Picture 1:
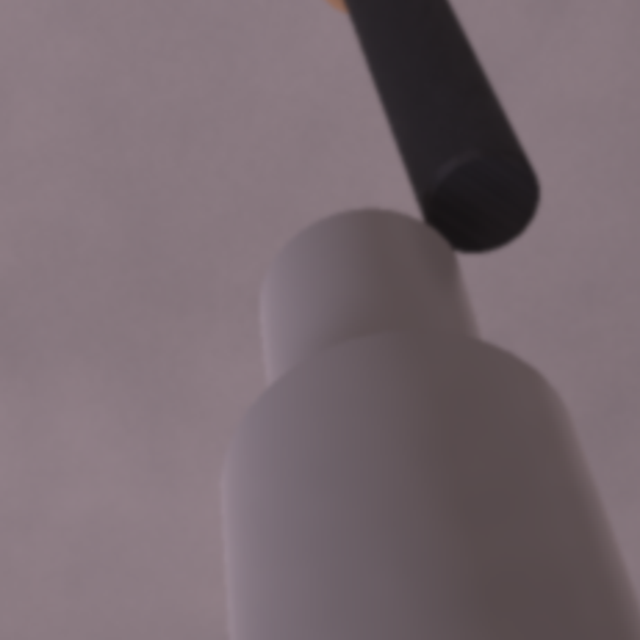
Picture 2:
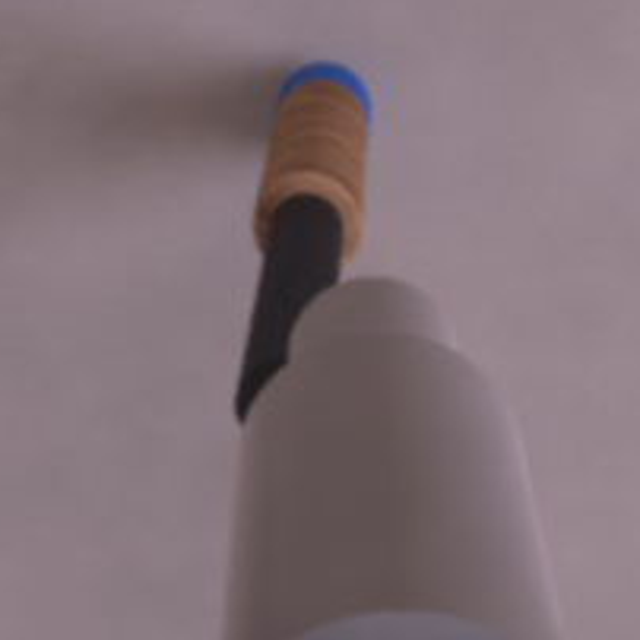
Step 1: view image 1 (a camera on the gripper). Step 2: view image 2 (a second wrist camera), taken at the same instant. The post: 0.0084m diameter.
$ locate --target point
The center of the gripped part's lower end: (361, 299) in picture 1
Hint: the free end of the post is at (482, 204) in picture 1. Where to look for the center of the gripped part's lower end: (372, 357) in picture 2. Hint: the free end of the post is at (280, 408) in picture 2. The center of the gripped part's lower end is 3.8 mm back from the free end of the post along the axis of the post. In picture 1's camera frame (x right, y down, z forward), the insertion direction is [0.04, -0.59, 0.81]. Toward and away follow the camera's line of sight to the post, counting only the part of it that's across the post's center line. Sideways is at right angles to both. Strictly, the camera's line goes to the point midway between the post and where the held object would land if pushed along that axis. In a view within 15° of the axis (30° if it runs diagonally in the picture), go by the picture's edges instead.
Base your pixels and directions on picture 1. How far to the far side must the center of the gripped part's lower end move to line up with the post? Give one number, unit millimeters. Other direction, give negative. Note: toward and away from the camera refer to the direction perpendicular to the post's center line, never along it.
-1.7

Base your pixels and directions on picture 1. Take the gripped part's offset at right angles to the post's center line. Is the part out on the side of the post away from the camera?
Yes

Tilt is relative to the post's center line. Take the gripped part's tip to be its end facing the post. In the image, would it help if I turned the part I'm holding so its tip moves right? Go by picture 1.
No

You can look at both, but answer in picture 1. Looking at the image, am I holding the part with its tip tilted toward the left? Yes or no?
No

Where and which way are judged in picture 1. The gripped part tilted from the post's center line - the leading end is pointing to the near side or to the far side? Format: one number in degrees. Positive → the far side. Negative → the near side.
1

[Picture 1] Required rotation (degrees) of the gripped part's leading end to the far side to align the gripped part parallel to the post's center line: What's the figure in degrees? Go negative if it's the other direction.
-1
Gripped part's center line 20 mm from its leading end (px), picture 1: (390, 446)
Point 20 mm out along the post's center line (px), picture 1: (540, 341)
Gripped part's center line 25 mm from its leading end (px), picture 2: (380, 472)
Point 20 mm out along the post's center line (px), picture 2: (267, 498)
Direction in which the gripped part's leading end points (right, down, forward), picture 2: [-0.04, -0.50, 0.87]
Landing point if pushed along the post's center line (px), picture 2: (373, 342)
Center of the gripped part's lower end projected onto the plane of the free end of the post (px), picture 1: (354, 274)
